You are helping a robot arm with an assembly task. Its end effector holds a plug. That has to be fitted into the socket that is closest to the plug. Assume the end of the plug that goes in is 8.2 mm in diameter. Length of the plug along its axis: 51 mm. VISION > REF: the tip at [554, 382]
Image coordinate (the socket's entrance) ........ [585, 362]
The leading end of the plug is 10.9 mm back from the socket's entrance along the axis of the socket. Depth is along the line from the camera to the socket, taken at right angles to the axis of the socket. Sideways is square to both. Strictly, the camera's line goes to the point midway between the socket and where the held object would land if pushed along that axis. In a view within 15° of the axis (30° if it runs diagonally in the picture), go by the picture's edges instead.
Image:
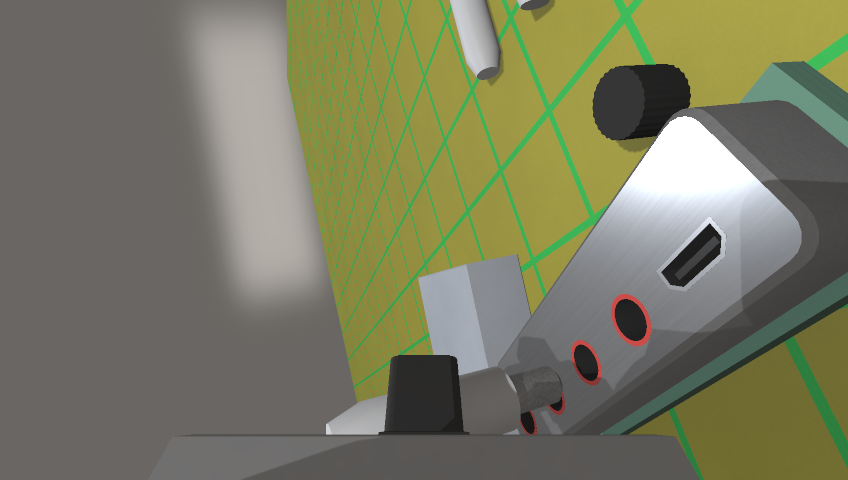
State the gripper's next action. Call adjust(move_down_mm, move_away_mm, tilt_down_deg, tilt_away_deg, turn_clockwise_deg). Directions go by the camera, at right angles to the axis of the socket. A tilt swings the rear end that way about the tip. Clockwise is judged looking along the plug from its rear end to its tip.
adjust(-2.3, 1.5, 1, 4, 0)
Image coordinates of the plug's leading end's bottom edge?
[558, 395]
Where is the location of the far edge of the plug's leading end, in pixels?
[547, 384]
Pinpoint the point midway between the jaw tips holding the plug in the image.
[424, 408]
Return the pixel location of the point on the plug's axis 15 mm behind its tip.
[498, 399]
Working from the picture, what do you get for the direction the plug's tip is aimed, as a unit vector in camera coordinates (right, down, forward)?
[0.91, -0.12, 0.39]
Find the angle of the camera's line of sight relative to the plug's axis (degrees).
56
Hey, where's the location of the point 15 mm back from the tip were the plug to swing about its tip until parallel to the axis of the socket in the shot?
[496, 400]
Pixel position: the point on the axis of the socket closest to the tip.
[547, 374]
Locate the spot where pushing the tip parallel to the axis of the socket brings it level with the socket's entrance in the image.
[593, 370]
